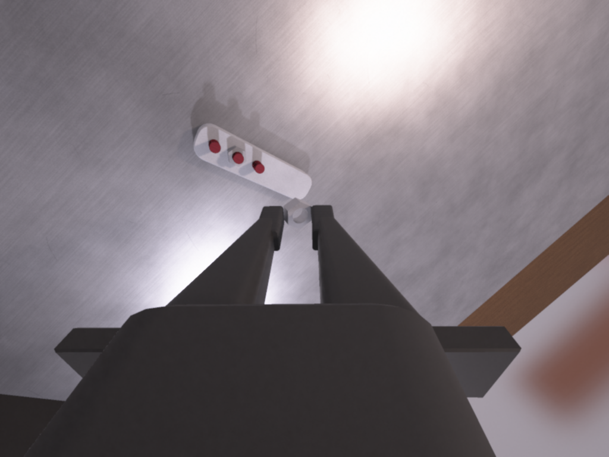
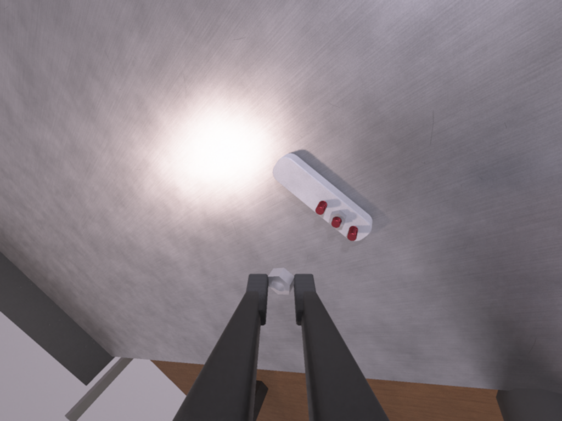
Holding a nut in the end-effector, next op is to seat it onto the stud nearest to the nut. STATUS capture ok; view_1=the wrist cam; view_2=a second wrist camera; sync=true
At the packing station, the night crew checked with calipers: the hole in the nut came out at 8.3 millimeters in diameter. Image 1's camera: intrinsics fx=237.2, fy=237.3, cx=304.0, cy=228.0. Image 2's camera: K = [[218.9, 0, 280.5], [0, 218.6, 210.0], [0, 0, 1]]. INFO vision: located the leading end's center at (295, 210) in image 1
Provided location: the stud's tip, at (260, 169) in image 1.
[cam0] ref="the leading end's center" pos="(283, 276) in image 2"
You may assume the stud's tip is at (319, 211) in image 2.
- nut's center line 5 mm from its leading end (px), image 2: (279, 283)
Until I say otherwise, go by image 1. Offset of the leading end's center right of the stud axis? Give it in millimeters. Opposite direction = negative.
0
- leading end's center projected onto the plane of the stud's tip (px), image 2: (319, 210)
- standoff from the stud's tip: 79 mm
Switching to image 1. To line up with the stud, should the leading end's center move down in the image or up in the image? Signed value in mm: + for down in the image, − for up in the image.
-1
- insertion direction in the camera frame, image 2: [0.39, -0.47, 0.79]
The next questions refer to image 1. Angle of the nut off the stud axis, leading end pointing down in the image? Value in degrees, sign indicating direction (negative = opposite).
+1
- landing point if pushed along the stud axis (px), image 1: (260, 169)
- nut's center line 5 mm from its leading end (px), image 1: (298, 214)
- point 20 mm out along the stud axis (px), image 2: (313, 223)
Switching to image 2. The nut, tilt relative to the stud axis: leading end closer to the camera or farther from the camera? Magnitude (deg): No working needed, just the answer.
closer, 2°
